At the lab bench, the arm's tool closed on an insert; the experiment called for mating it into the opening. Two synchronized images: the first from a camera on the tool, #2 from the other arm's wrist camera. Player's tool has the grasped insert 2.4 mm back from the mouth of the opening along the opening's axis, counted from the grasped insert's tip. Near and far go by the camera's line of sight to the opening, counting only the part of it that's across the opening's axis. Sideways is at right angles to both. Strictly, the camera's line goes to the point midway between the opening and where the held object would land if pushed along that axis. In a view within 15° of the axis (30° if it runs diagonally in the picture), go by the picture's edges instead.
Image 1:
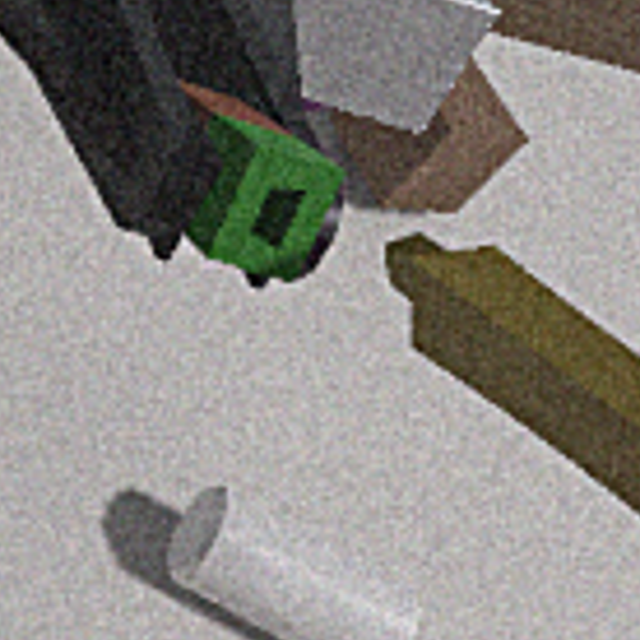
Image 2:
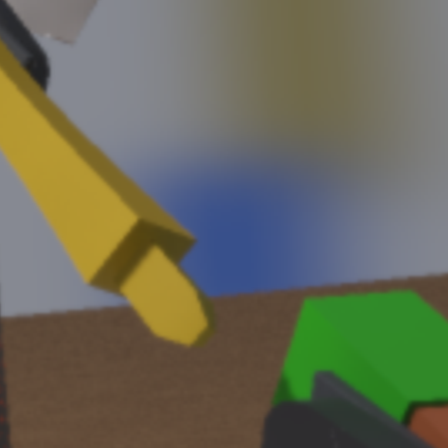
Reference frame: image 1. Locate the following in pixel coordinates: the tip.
(391, 251)
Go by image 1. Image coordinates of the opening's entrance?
(276, 215)
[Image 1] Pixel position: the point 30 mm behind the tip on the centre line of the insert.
(577, 388)
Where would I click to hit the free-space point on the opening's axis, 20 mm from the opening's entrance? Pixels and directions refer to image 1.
(369, 291)
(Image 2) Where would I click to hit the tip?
(204, 337)
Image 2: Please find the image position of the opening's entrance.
(339, 349)
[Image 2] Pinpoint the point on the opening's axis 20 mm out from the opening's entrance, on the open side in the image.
(214, 222)
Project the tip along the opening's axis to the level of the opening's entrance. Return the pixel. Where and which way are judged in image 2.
(219, 355)
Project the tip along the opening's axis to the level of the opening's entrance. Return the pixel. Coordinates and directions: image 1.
(379, 243)
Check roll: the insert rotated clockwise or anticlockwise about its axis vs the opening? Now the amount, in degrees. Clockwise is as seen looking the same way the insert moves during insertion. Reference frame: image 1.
anticlockwise, 27°
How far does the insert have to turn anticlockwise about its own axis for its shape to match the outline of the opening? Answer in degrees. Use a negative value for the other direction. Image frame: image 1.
-27
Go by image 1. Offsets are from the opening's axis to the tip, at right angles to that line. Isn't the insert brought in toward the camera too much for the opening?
No
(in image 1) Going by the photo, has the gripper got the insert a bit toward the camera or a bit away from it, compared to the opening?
A bit away from the camera, 10.3 mm.
